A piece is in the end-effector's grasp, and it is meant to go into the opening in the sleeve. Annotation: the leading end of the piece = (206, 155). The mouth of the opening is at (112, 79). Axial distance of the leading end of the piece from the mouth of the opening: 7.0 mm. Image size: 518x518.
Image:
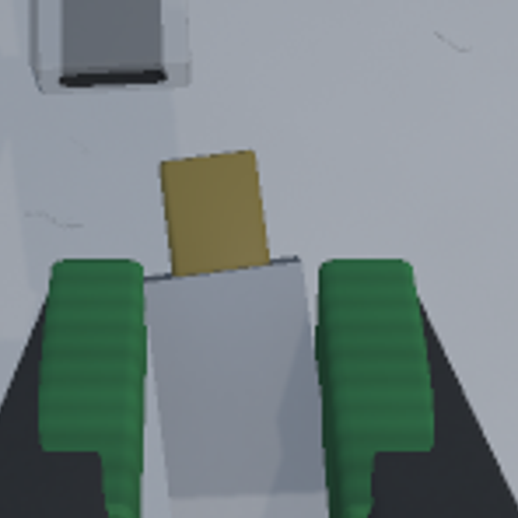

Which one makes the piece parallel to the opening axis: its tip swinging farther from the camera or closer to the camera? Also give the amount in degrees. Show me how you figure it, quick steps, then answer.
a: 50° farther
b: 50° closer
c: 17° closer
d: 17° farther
If it were straight, the piece would be seen about 75° from end-on
It's seen about 92° from end-on
Its rear end leans 92 - 75 = 17° farther from the camera, so its tip points closer to the camera
So: d
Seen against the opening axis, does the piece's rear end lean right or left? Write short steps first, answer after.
Tip at (206, 155)
20 mm back along its center line: (237, 394)
If it were straight, that would be at (220, 399)
The difference has a component of 20.8 px right
At about 12.09 px/mm, that's 20.8 / 12.09 = 1.7 mm
Its rear end leans asin(1.7 / 20) = 5° that way, so its tip points left
So: Right
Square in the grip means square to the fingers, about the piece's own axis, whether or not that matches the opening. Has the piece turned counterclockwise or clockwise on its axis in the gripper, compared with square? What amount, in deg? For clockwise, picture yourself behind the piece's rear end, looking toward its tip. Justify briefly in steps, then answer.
Across its tip, its midline runs from (160, 162) to (252, 149)
Square in the fingers, that would run from (160, 161) to (252, 149)
So it's rolled about 2° clockwise
So: Clockwise, 2°
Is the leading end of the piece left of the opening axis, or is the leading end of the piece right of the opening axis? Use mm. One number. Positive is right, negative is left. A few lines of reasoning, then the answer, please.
Tip at (206, 155), opening at (112, 79)
Gap along the axis ≈ 7.0 mm
Pushed straight in, it lands at (202, 78)
Its miss has a component of 89.1 px right
Scale that way ≈ 11.25 px/mm
Offset = 89.1 / 11.25 = 7.9 mm
So: +7.9
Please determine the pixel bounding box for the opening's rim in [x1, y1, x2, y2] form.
[60, 70, 164, 87]
